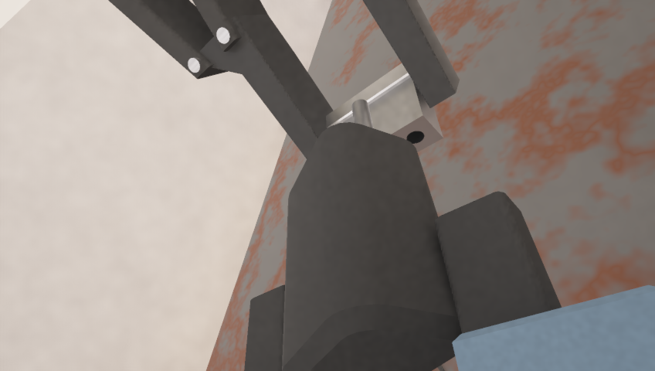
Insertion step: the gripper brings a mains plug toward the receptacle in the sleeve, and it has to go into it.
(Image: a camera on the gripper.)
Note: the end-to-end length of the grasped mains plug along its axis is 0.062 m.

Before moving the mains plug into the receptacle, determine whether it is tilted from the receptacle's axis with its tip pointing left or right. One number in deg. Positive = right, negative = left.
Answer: -2

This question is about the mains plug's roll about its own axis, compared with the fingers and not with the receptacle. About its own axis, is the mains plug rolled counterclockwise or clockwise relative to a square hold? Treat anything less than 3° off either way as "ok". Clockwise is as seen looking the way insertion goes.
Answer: counterclockwise

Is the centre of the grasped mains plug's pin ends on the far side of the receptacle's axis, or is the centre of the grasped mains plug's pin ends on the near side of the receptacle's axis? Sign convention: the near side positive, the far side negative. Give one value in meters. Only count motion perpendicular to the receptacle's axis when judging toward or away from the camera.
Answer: 0.0121

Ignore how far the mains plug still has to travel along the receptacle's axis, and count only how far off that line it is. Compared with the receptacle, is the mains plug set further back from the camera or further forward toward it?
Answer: Further forward

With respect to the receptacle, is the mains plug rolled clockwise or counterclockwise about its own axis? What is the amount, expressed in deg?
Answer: 25° counterclockwise

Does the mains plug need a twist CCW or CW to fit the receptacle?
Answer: It needs a 25° twist CW.

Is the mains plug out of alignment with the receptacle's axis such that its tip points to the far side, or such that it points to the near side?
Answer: far side

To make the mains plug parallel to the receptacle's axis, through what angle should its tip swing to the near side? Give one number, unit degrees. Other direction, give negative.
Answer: 6
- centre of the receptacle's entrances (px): [387, 153]
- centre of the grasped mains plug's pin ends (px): [344, 133]
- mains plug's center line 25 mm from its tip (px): [352, 200]
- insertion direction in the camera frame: [-0.04, -0.78, 0.62]
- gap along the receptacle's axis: 0.0013 m
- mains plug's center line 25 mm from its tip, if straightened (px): [351, 208]
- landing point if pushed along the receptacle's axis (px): [344, 129]
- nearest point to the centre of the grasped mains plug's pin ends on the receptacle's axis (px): [388, 156]
